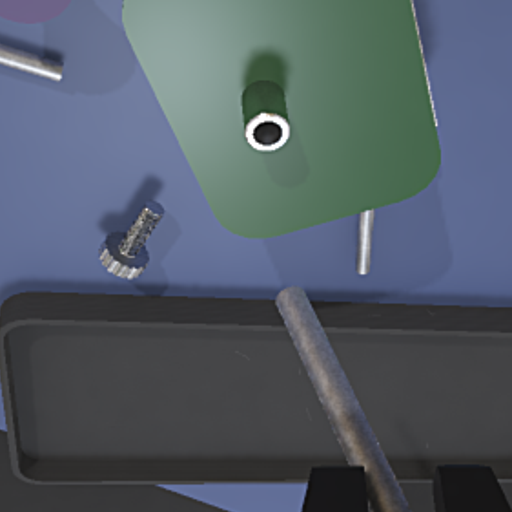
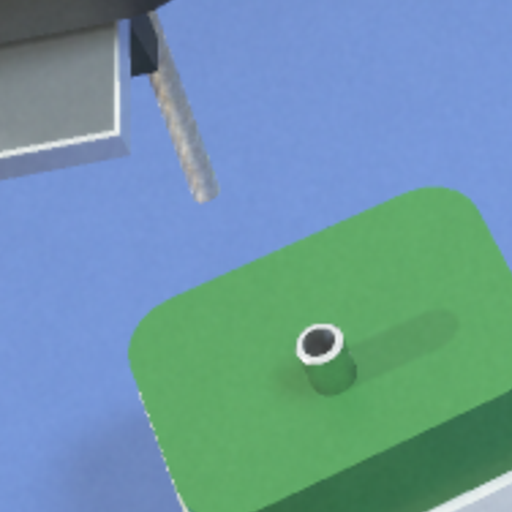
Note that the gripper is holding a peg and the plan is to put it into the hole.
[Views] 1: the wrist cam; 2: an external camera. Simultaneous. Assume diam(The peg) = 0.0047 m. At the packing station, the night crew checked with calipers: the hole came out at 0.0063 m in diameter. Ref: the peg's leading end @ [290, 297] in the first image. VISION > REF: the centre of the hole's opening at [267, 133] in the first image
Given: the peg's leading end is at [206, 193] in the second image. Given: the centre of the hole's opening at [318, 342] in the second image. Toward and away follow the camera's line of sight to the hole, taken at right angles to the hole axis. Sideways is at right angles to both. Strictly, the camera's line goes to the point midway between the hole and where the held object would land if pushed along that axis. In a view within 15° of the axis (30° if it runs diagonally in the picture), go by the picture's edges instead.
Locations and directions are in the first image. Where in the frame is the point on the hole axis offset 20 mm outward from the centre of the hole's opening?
[277, 202]
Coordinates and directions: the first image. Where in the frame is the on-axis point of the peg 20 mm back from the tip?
[337, 398]
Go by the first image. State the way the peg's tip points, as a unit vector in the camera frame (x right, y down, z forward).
[-0.33, -0.71, 0.62]
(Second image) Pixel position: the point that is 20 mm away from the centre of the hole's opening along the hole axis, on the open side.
[291, 280]
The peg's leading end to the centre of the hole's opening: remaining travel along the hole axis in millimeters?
49.3 mm
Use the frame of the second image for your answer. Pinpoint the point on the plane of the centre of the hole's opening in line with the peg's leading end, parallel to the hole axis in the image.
[282, 352]
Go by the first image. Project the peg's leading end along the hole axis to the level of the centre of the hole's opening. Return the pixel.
[263, 104]
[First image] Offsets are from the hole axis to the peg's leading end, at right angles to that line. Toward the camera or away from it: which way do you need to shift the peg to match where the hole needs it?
Away
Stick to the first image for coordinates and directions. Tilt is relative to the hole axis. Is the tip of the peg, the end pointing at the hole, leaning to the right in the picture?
No
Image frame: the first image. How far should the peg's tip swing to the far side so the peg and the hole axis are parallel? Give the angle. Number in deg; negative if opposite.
1
